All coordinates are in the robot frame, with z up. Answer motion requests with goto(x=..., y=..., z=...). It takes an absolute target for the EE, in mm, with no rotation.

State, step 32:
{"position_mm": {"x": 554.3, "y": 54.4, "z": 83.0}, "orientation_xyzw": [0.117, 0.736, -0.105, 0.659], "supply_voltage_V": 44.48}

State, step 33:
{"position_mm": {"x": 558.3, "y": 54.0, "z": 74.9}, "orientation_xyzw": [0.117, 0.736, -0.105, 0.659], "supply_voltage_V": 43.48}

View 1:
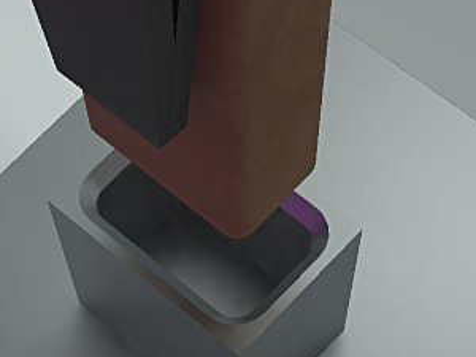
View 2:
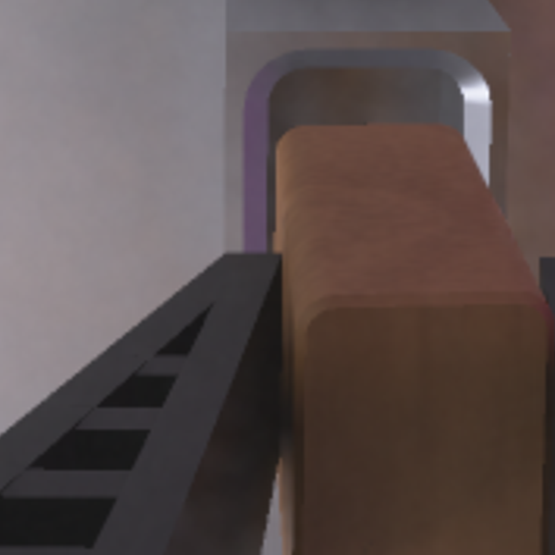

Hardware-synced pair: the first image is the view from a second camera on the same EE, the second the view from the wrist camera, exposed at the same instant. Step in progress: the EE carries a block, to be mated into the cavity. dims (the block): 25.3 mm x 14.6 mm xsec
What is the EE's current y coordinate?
54.0
